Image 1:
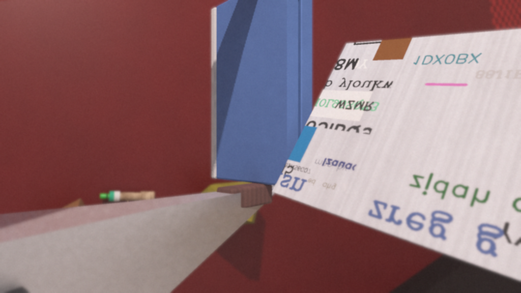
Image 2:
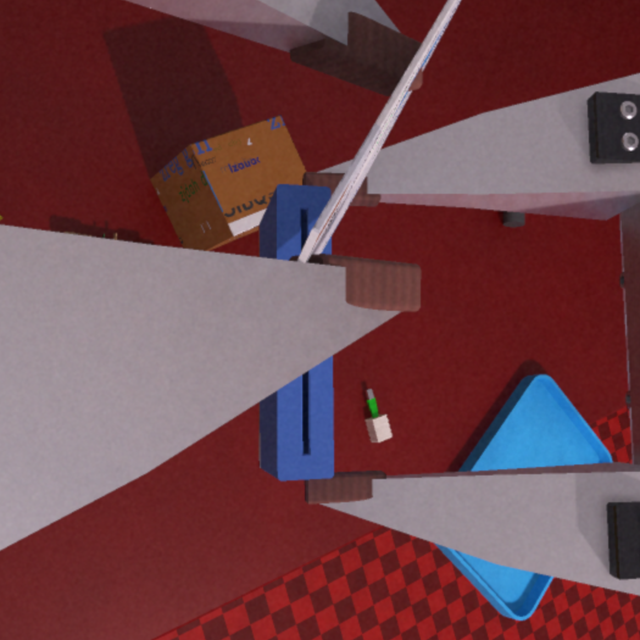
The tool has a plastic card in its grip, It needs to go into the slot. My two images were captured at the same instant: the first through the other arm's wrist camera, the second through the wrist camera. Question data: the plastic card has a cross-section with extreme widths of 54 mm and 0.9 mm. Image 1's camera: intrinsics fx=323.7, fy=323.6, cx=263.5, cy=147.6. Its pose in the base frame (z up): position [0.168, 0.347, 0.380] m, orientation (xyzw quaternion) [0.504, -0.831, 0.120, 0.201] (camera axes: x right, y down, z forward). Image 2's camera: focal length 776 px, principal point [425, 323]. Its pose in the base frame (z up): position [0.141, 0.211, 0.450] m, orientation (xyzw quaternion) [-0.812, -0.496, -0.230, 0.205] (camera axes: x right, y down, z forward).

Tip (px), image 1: [311, 113]
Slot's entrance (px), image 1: [300, 80]
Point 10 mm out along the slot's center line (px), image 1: [327, 75]
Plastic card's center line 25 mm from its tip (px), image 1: [391, 121]
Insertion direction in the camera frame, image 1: [-0.70, 0.00, 0.71]
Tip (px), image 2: [303, 280]
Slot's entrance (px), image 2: [305, 329]
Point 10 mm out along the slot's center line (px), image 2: [312, 324]
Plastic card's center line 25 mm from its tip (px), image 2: [325, 238]
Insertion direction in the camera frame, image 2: [-0.31, 0.11, 0.95]
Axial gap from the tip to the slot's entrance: 4 mm
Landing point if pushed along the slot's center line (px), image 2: [300, 283]
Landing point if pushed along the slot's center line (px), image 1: [301, 114]
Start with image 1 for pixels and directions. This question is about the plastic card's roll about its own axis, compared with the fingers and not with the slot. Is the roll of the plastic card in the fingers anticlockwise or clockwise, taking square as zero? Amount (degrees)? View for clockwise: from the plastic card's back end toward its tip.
Clockwise, 30.0°
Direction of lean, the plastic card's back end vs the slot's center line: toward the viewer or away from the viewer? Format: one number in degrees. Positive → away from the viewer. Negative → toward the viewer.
-2.2
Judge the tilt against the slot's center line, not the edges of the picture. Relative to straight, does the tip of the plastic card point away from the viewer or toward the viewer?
away
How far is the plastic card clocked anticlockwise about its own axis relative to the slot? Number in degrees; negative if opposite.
-30.0
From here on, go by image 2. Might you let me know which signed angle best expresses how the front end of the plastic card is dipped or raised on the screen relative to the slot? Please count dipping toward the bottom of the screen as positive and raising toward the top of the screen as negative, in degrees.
+9.0°
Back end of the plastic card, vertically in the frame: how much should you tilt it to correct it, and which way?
9.0°, down
